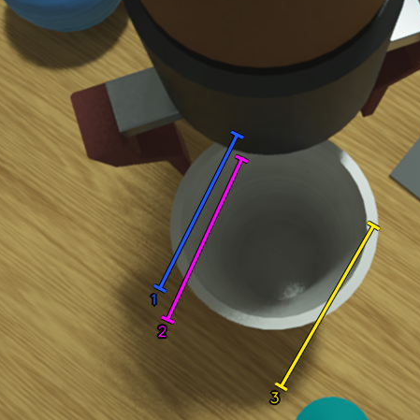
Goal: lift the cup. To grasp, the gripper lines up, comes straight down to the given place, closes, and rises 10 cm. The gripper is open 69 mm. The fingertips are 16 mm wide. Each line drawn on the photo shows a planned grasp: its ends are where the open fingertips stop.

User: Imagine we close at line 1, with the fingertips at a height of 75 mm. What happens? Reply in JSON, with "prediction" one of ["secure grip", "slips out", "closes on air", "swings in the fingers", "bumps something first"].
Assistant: {"prediction": "slips out"}
